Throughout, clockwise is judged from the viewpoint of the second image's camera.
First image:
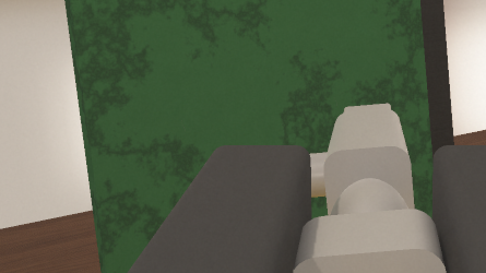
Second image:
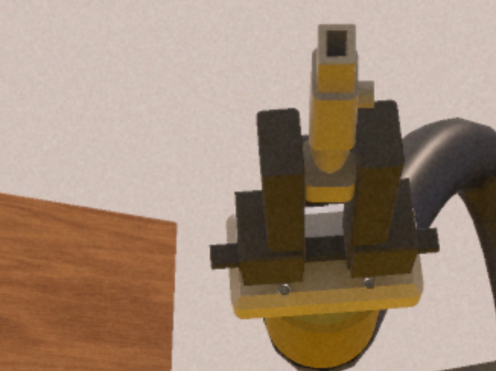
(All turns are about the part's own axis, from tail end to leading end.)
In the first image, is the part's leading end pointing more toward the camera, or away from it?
away
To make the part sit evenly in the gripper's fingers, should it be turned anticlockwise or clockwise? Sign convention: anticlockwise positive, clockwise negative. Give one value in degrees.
5
